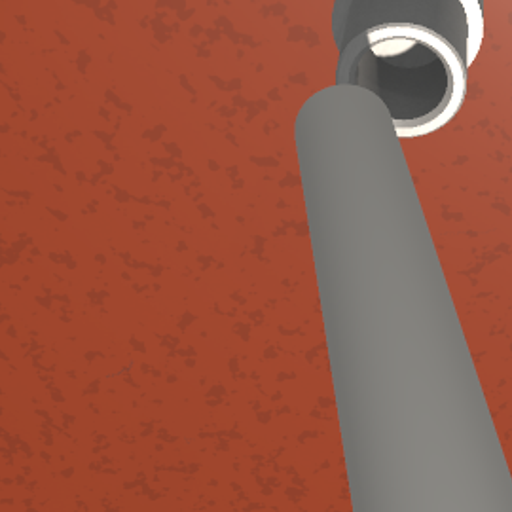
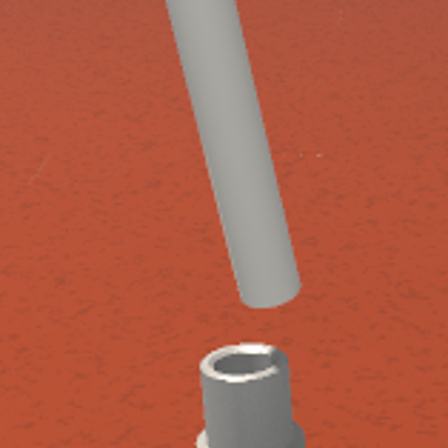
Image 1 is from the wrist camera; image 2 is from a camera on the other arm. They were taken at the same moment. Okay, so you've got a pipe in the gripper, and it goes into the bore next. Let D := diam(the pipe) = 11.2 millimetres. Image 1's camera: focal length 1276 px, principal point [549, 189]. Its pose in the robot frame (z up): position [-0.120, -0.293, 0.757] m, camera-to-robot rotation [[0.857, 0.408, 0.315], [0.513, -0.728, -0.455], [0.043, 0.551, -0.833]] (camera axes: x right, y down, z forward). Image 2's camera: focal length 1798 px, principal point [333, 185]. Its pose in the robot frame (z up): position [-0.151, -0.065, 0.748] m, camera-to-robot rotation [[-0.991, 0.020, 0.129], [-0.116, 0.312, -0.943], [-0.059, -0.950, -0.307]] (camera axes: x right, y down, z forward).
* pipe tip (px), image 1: [344, 130]
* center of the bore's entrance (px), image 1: [401, 83]
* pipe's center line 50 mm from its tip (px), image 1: [402, 371]
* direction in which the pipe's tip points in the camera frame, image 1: [-0.24, -0.43, 0.87]
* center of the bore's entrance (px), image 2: [244, 360]
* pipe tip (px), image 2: [270, 290]
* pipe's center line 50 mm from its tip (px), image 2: [211, 44]
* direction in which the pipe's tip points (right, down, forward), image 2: [0.18, 0.86, 0.48]
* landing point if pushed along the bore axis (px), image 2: [275, 355]
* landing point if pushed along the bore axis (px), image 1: [353, 76]
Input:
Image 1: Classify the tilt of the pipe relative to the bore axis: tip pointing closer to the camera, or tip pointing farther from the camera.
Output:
farther
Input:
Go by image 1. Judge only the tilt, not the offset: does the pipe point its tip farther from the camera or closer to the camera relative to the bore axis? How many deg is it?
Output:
farther, 9°
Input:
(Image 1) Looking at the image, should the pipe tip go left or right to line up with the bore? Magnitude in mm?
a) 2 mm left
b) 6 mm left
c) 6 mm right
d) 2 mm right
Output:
c
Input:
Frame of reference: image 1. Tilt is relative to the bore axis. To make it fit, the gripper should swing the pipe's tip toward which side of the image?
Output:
Right
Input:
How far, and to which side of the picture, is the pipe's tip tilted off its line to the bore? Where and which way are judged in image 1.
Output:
10° to the left
